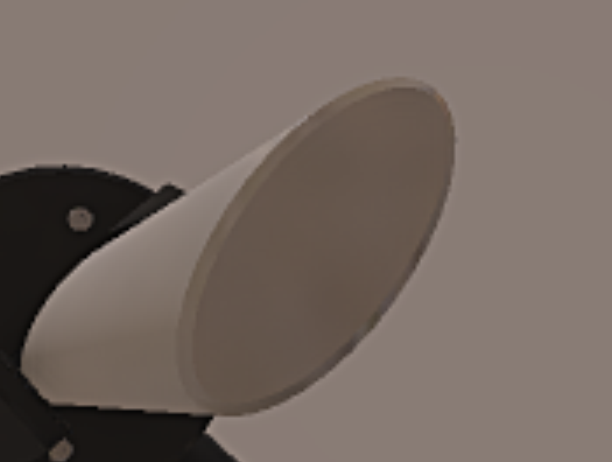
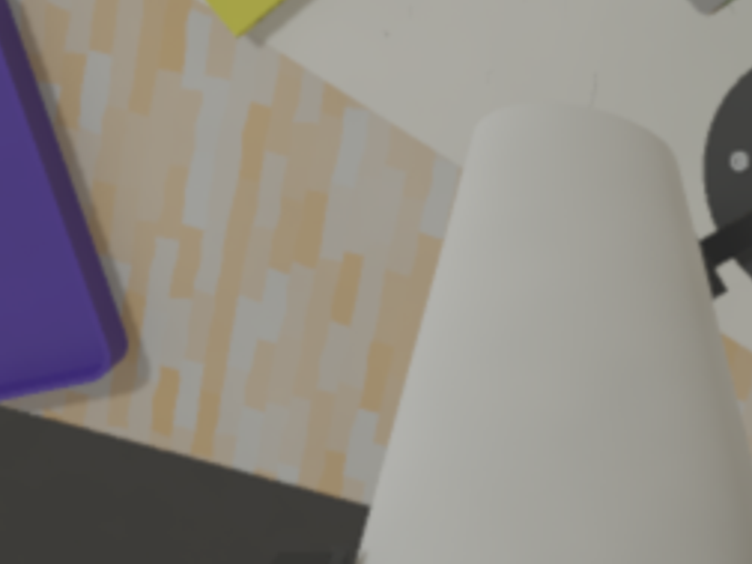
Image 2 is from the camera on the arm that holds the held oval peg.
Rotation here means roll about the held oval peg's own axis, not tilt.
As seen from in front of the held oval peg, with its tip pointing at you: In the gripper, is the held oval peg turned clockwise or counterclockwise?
Counterclockwise
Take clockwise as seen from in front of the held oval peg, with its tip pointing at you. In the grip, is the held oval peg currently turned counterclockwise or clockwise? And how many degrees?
Counterclockwise, 11°
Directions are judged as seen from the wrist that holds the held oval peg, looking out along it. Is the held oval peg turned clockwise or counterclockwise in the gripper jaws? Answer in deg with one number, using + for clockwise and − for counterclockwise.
11
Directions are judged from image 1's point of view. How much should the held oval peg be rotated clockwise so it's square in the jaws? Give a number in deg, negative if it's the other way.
11
